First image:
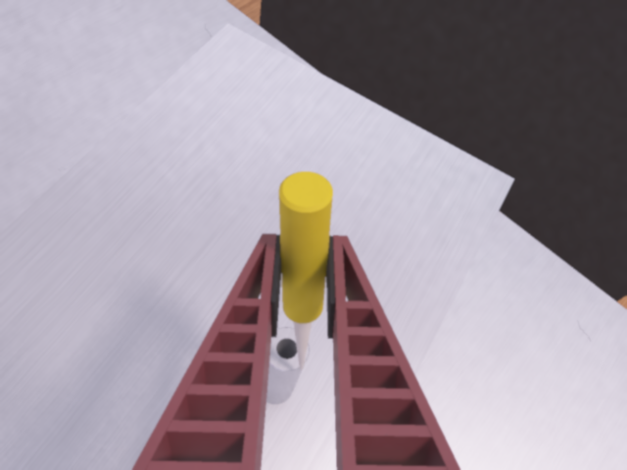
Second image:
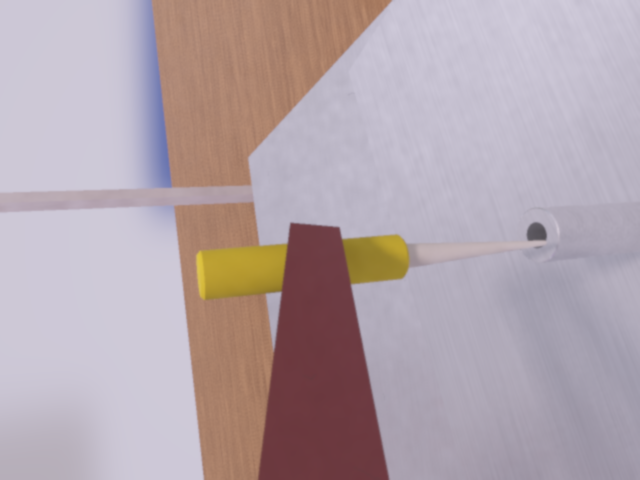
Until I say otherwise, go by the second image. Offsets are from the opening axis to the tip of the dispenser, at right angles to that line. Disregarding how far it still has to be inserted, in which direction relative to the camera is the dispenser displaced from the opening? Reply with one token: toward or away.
toward
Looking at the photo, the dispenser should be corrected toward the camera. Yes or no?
No
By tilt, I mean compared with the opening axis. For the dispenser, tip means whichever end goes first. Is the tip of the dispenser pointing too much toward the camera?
Yes
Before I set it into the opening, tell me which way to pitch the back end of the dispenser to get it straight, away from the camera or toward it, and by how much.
Toward the camera by 9.6°
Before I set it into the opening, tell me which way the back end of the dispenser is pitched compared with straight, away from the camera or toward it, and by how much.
Away from the camera by 9.6°
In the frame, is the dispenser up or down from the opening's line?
It's down from the line in the frame.
